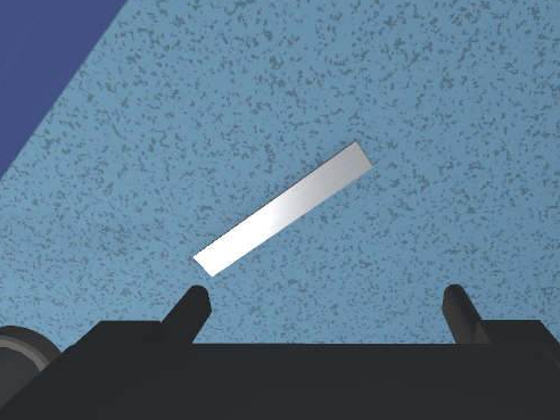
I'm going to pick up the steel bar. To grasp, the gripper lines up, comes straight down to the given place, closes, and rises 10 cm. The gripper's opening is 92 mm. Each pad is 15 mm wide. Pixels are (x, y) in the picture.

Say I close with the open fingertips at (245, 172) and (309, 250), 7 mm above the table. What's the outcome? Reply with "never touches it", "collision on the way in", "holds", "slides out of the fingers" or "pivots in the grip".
holds
